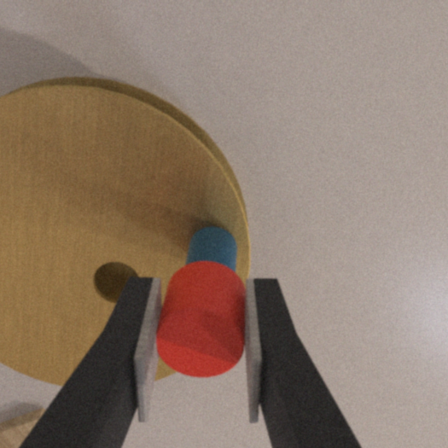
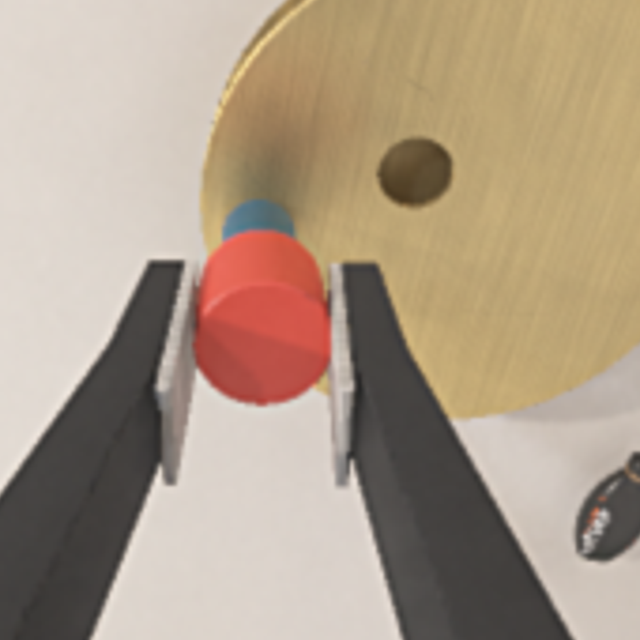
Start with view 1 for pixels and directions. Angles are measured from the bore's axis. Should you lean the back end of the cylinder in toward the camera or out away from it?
toward
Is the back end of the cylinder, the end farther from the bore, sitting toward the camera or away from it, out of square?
Away from it
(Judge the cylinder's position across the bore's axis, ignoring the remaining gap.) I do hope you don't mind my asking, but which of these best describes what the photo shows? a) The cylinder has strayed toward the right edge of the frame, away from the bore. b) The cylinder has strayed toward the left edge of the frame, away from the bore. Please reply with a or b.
a
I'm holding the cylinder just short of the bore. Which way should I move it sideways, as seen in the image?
Left.
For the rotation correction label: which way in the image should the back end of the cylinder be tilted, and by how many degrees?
Right, 2.0°
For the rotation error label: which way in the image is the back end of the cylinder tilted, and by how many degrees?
Left, 2.0°
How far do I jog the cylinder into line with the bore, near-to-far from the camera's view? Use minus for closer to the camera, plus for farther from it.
+19.9 mm
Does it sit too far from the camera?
No.
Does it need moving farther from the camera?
Yes.
